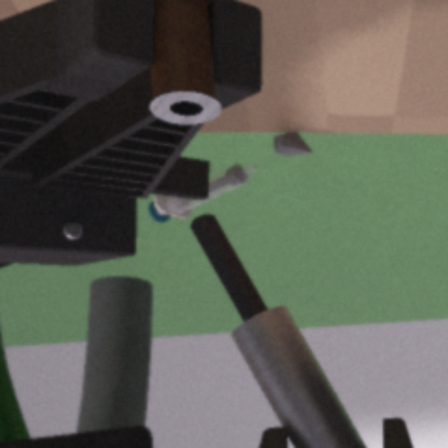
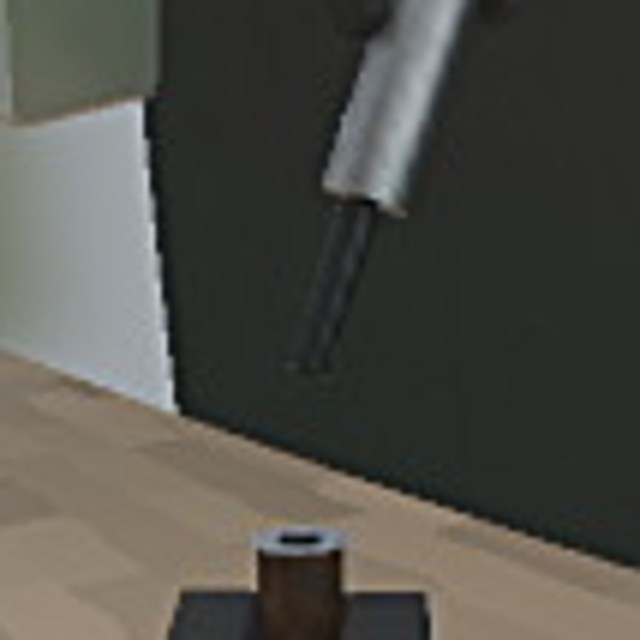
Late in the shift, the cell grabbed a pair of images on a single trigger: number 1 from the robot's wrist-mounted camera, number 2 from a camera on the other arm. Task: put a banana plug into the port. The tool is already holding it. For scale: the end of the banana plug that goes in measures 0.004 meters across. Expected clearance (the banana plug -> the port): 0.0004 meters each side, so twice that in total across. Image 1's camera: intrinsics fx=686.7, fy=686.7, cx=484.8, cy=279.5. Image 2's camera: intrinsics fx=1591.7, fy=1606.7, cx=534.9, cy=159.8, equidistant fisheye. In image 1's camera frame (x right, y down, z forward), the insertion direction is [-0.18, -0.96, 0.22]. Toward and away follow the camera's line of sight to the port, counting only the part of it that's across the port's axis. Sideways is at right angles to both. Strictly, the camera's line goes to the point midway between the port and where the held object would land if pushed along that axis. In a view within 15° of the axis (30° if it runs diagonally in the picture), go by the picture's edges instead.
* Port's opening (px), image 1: (186, 108)
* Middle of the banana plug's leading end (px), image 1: (200, 218)
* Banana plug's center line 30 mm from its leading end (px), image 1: (298, 391)
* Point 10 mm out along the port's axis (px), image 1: (192, 168)
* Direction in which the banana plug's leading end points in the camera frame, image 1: [-0.52, -0.85, 0.09]
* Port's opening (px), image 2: (299, 540)
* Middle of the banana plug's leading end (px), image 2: (306, 374)
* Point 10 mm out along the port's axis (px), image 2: (296, 443)
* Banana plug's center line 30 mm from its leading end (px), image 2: (402, 85)
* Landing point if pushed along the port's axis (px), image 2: (311, 544)
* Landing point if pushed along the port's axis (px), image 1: (191, 114)
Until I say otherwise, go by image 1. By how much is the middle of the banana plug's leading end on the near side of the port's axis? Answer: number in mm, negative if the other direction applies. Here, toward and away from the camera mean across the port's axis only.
-2.0
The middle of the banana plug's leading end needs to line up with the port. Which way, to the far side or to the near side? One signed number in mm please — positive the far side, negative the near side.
-2.0
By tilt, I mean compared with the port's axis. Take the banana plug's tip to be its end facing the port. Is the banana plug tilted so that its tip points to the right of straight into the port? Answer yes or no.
no
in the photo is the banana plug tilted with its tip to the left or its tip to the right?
left
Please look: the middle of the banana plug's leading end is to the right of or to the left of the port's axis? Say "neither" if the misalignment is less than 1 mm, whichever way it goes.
neither
